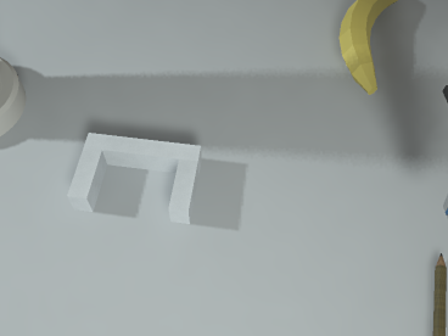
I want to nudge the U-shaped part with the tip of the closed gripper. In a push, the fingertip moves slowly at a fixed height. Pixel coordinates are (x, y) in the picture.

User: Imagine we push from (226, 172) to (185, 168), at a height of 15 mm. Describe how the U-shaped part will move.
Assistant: It slides along with almost no turn.
